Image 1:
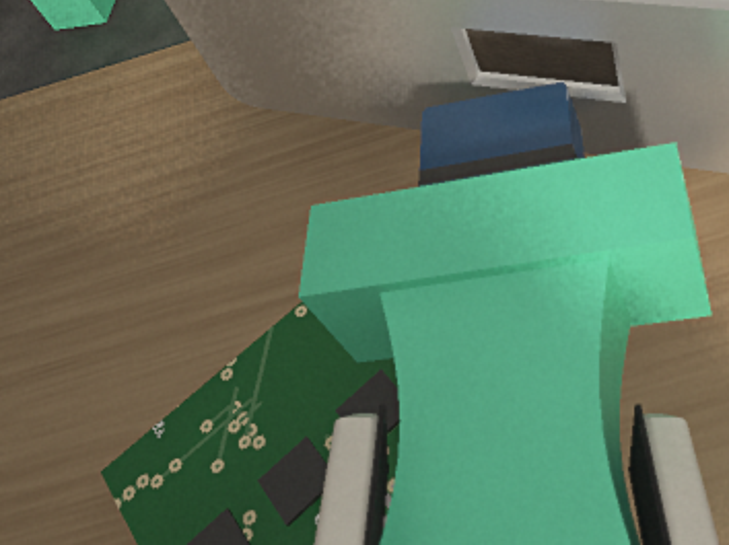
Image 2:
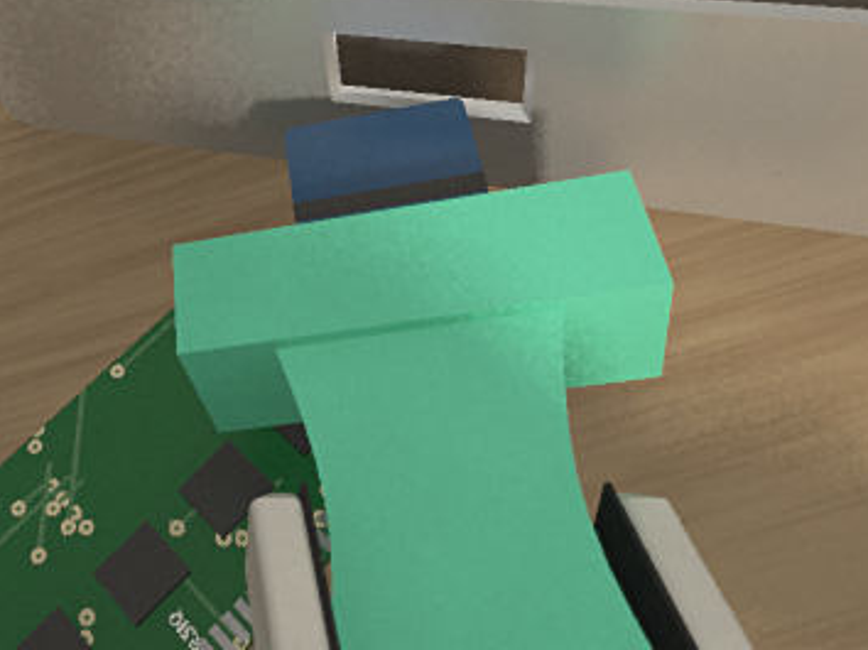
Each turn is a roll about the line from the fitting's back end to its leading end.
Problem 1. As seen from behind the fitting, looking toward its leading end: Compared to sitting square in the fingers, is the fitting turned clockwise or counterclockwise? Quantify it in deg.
counterclockwise, 17°
